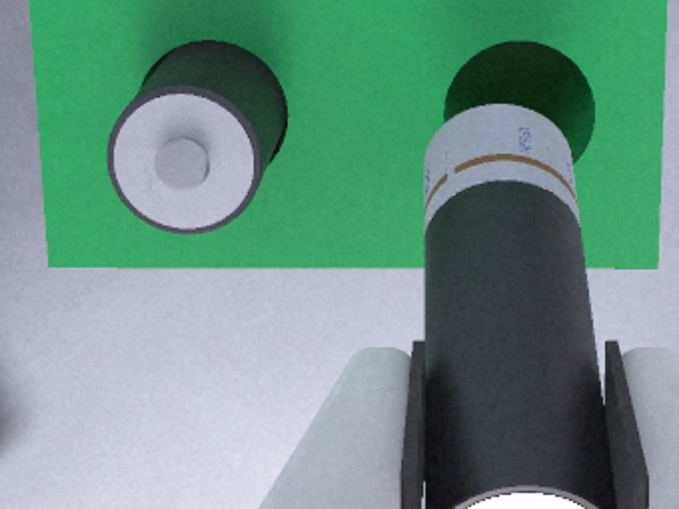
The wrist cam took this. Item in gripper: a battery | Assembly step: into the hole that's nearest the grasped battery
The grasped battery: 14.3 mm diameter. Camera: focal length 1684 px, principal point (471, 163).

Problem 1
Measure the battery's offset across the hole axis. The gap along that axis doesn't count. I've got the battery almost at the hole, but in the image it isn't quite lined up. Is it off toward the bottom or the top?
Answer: bottom

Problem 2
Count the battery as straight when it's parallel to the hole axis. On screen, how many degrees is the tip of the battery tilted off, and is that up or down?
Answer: 18°, up

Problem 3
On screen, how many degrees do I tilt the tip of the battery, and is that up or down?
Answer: 18°, down

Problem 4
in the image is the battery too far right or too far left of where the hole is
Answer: too far left

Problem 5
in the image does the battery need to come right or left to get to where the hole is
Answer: right

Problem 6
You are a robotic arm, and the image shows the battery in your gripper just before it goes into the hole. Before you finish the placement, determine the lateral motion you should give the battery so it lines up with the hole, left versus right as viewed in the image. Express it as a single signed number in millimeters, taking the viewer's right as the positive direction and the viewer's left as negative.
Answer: +2.3 mm
